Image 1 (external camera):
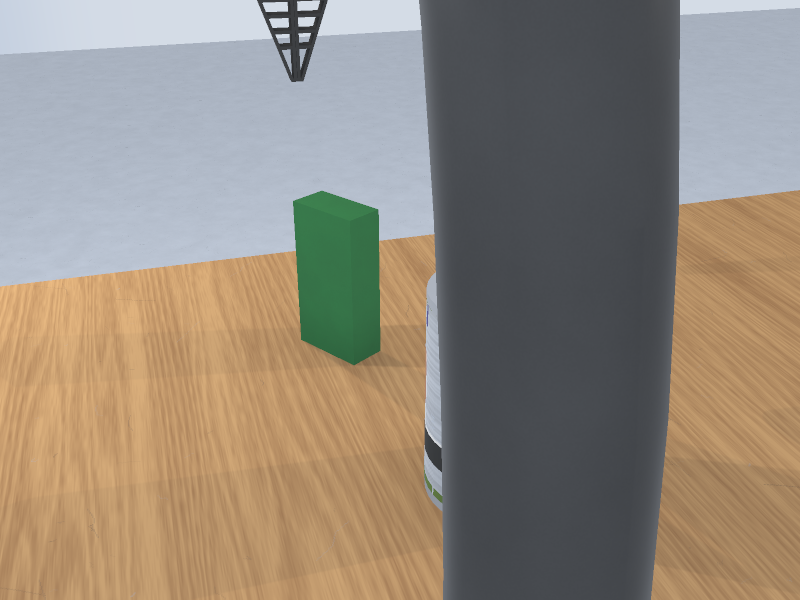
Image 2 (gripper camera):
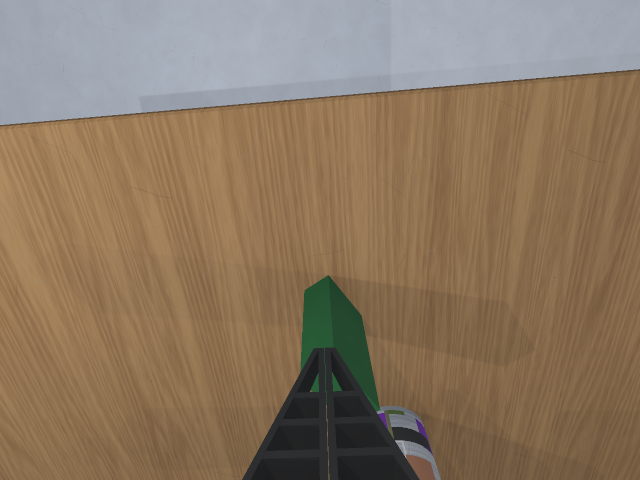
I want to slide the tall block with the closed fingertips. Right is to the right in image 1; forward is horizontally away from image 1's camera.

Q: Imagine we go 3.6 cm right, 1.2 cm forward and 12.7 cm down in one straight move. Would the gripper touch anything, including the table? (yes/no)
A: no
